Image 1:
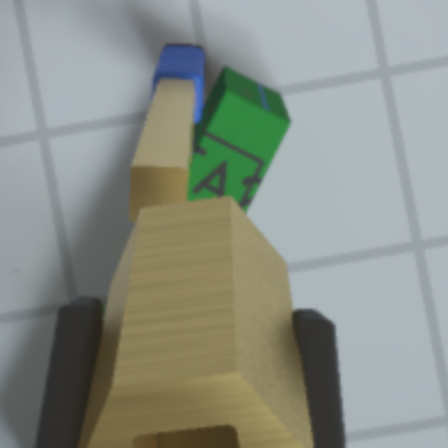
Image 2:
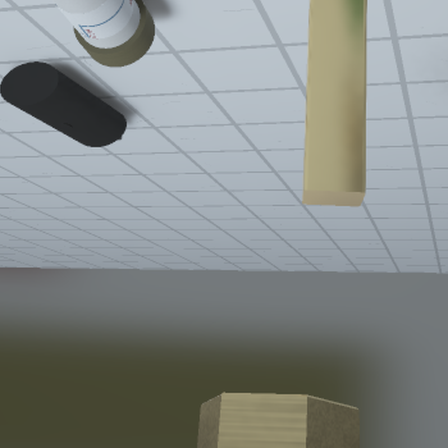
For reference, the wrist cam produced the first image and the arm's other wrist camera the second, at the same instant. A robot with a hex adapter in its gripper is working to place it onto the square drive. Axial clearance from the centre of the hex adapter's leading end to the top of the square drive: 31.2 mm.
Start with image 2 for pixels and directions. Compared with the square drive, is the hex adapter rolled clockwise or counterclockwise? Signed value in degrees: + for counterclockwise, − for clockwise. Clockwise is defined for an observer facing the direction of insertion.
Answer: 11

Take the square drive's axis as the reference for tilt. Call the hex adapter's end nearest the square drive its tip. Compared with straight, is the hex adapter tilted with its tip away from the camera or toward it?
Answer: It's tilted with its tip away from the camera.

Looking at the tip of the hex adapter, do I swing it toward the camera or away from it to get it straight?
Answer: Toward

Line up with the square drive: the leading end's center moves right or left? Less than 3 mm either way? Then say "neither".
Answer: Right

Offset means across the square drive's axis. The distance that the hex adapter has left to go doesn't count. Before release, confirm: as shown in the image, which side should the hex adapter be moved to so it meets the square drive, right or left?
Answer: Right
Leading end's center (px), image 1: (198, 272)
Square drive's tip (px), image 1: (157, 194)
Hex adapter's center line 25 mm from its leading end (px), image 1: (193, 407)
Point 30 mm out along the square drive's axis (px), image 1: (144, 266)
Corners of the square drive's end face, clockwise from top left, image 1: (130, 164), (187, 167), (185, 224), (128, 221)
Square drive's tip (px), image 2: (332, 198)
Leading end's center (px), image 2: (278, 405)
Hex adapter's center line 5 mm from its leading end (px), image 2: (276, 442)
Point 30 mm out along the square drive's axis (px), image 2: (328, 399)
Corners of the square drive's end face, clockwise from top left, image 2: (303, 189), (366, 192), (359, 206), (301, 204)
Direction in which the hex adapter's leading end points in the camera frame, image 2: [0.06, -0.88, 0.47]
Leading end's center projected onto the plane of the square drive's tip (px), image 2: (287, 196)
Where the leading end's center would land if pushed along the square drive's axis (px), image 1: (201, 196)

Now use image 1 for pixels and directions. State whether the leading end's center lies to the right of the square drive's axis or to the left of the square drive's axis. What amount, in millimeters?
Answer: Right, 7 mm

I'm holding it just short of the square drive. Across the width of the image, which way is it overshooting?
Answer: To the right.
